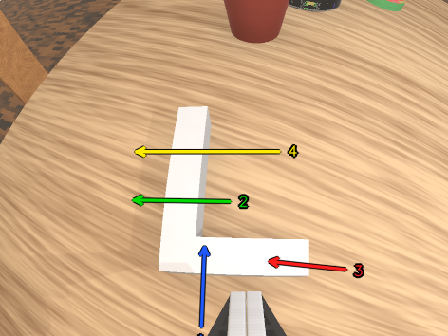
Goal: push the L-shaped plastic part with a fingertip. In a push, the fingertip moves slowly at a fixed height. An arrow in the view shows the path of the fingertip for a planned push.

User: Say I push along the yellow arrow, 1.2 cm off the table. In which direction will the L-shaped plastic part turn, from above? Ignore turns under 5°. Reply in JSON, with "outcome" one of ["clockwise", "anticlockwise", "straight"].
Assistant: {"outcome": "anticlockwise"}
